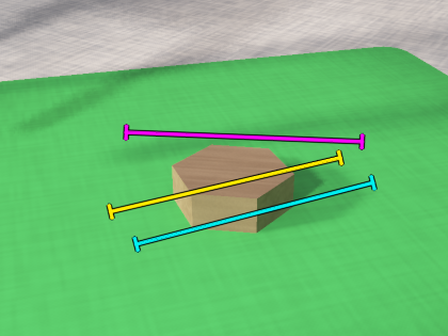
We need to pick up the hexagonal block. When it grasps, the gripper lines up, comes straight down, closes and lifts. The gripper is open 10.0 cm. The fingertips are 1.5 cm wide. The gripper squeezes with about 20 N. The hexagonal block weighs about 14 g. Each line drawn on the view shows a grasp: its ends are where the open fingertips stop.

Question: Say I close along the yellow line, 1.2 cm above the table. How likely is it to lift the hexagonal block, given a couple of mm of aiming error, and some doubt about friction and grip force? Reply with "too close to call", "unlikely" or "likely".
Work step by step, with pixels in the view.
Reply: Open fingertips: [110, 211] and [340, 157]
Way in: clear.
The fingers overlap it by 0.4 cm from their tips.
Width at the pads: 4.3 cm
Once gripped, the pads press on it head-on.
Weight: about 14 g
Center of mass: [232, 186], 0.4 cm horizontally from the middle of where it's gripped
The pads can hold that.
Answer: likely
